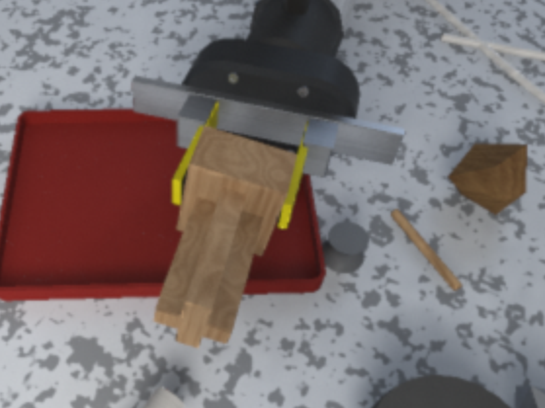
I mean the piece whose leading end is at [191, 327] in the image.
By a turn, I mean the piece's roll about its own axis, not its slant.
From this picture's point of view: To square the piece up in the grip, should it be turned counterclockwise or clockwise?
counterclockwise

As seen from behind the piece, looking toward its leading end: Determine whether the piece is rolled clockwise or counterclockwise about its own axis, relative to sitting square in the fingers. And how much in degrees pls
counterclockwise, 8.2°

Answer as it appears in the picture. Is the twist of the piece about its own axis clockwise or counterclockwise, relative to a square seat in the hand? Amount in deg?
clockwise, 8.2°
